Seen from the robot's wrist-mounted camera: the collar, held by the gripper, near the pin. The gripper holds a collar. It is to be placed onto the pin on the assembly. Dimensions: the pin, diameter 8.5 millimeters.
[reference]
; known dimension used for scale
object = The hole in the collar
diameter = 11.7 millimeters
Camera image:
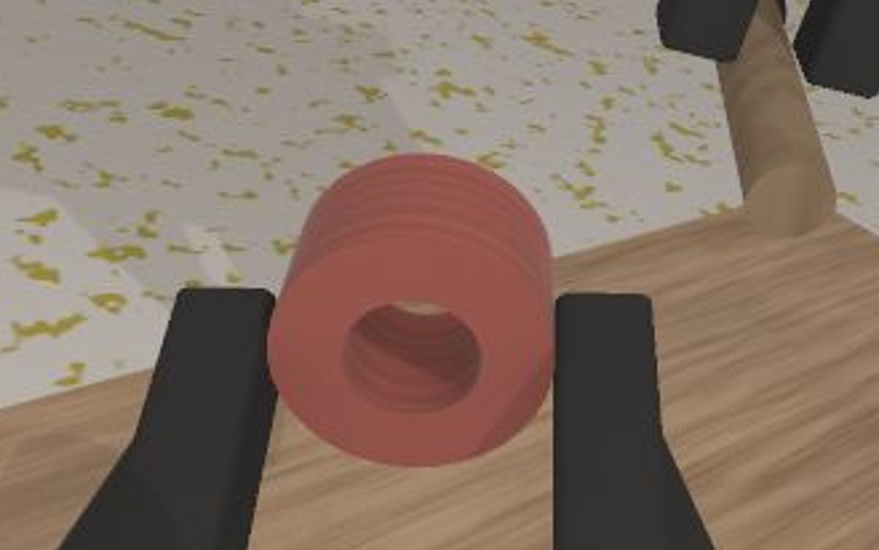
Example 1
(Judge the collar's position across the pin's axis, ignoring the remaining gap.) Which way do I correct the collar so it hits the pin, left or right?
right
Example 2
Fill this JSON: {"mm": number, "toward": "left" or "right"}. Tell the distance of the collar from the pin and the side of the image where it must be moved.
{"mm": 34.4, "toward": "right"}
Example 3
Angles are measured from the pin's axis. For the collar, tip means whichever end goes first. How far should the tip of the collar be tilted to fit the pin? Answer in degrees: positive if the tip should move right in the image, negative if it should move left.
+2°
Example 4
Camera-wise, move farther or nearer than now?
Nearer
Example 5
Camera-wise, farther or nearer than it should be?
Farther
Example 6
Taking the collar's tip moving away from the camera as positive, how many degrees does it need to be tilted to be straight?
-7°
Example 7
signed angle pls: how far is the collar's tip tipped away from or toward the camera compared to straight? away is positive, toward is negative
+7°
